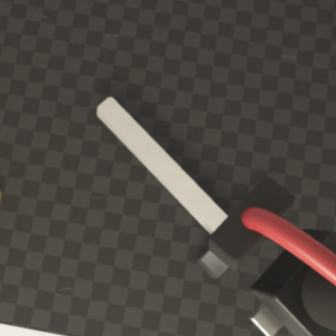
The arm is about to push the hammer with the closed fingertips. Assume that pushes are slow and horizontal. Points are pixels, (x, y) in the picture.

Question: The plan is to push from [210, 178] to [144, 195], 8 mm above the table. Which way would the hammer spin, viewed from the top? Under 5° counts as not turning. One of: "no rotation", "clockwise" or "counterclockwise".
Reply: counterclockwise
